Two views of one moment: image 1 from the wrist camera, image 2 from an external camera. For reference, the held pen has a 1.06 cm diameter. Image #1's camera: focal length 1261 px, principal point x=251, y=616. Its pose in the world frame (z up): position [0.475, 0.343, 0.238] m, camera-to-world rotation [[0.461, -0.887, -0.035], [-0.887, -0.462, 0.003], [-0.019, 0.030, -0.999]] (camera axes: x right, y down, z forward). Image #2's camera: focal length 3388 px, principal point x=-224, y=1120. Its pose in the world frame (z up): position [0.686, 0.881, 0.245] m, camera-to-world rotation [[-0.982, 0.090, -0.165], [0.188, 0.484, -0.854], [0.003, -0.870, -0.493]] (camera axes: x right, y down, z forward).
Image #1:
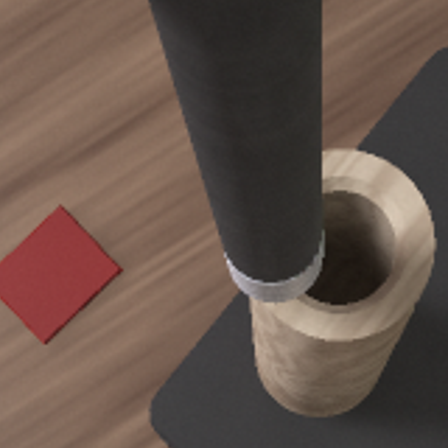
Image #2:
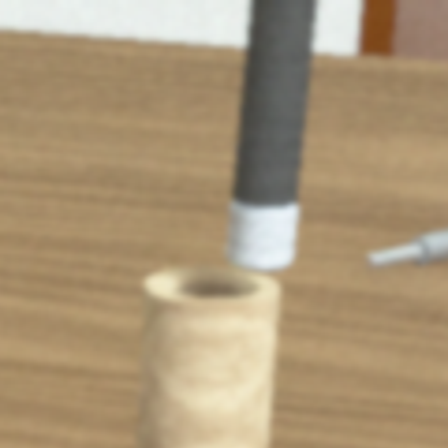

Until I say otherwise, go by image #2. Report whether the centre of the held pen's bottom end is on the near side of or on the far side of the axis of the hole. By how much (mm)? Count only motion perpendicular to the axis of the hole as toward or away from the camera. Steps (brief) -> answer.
Image #2: leading end at x=258, y=264, hole at x=212, y=285
Image #1: leading end at x=275, y=257, hole at x=340, y=245
Let g be the gap along the axis, d the offset away from image #2's camera, and s the offset to the right in image #2
s ≈ 7.2 mm
In image #2 it looks 3.7 mm out along the axis: 0.96 g + 0.27 d = 3.7
In image #1 it looks -6.8 mm across the axis (right is positive): 0.82 d - 0.58 s = -6.8
Solving: g = 4.8 mm, d = -3.2 mm
Answer: Near side, 3.2 mm
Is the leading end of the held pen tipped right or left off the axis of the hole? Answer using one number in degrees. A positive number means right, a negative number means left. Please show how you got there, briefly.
Leading end at x=258, y=264
30 mm back along its center line: x=276, y=76
If it were straight, that would be at x=272, y=74
The difference has a component of 4.7 px right
At about 6.41 px/mm, that's 4.7 / 6.41 = 0.7 mm
Its upper end leans asin(0.7 / 30) = 1° that way, so its leading end points left
Answer: -1
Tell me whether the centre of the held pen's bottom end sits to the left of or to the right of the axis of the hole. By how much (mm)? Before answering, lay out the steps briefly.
Leading end at x=258, y=264, hole at x=212, y=285
Gap along the axis ≈ 4.8 mm
Pushed straight in, it lands at x=256, y=293
Its miss has a component of 44.3 px right
Scale that way ≈ 6.17 px/mm
Offset = 44.3 / 6.17 = 7.2 mm
Answer: Right, 7.2 mm
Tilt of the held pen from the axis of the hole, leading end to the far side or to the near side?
Far side
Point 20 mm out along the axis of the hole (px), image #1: x=350, y=192
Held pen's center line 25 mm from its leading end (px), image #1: x=264, y=187
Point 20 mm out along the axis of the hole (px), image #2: x=220, y=162
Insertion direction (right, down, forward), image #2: [0.00, 0.87, 0.49]
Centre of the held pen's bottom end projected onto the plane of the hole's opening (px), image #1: x=275, y=267
